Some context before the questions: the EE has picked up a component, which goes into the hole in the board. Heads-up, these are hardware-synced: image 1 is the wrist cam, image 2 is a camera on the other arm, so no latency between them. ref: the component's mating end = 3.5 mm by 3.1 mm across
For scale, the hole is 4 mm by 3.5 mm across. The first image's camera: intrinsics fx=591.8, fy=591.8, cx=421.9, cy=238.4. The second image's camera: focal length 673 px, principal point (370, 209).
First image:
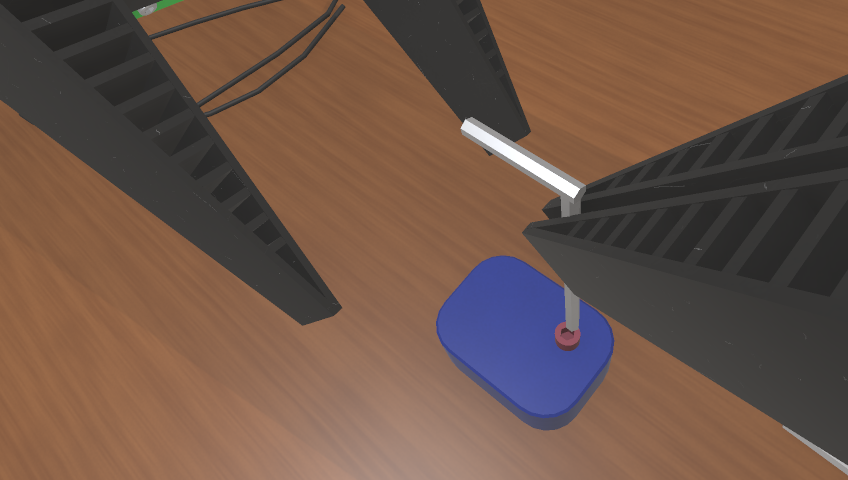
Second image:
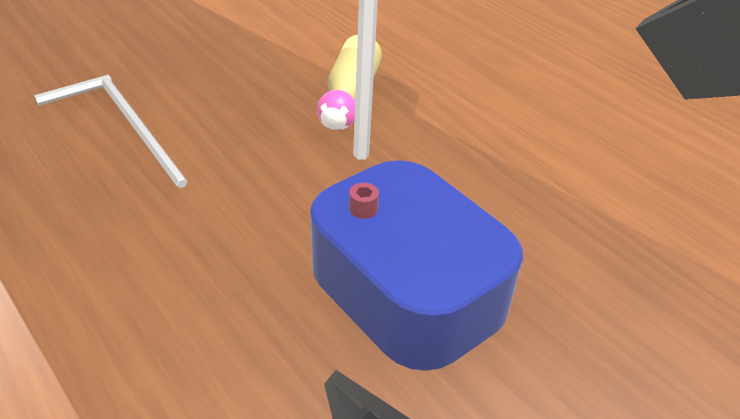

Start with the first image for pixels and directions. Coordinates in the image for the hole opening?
(567, 333)
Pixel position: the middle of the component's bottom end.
(572, 325)
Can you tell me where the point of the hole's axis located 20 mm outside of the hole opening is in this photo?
(568, 307)
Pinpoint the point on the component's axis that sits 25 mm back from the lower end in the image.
(572, 287)
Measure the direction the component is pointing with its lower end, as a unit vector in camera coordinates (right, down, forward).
[0.22, 0.46, 0.86]
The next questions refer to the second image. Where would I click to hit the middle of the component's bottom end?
(361, 155)
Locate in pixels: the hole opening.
(364, 192)
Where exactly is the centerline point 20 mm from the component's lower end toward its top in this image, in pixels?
(364, 78)
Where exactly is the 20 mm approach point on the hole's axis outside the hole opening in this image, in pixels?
(366, 120)
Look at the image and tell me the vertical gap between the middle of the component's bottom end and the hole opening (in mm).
9.6
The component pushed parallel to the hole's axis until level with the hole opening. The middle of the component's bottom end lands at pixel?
(360, 188)
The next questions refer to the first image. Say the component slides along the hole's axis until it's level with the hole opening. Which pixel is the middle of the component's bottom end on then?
(572, 337)
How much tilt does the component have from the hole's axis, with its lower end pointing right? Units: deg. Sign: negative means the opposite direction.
1
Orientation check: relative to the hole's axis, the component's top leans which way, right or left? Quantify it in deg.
1° left
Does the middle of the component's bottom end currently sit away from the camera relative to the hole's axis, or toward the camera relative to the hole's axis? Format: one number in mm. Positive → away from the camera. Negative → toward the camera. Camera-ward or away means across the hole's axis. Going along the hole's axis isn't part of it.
-0.9
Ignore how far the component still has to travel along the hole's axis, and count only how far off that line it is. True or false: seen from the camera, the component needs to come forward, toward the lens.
False
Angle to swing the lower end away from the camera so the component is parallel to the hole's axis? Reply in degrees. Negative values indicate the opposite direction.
1
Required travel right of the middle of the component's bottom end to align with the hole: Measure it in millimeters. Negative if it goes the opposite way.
-1.2
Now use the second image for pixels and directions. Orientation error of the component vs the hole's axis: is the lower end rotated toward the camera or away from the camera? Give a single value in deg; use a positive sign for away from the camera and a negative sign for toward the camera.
1
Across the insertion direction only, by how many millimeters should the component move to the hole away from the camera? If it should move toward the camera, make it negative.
-1.2 mm
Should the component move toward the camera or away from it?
toward
